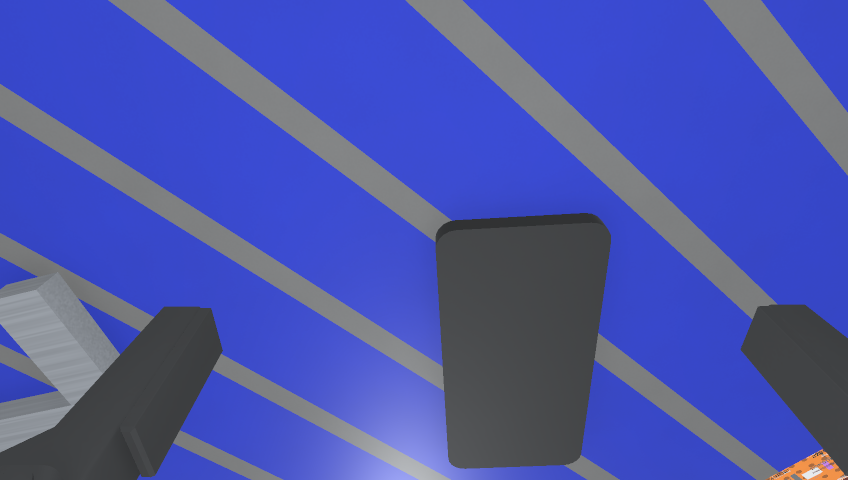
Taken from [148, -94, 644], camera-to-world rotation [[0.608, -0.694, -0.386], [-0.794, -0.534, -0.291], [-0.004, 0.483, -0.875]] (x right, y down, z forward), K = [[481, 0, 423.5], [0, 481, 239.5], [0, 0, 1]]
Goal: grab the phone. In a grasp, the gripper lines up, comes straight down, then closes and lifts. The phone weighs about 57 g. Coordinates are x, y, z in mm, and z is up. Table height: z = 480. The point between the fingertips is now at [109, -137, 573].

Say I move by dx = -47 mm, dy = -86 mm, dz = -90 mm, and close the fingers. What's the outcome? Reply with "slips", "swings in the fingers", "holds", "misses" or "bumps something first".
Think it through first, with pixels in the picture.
Open fingertips: [429, 357] and [653, 357]
Their height above the table: 4 mm
Way in: clear.
The fingers overlap it by 4 mm from their tips.
Width at the pads: 64 mm
Once gripped, the pads press on it head-on.
Weight: about 57 g
Center of mass: [516, 359], 1 mm horizontally from the middle of where it's gripped
The pads can hold that.
Answer: holds

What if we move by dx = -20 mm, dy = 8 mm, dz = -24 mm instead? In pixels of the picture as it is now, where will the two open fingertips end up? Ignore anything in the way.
[189, 301] and [597, 300]

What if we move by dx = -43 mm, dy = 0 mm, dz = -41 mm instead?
[205, 330] and [537, 329]

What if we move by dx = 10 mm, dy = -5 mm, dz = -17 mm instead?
[291, 261] and [754, 259]

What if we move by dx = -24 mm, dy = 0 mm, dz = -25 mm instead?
[212, 325] and [605, 324]
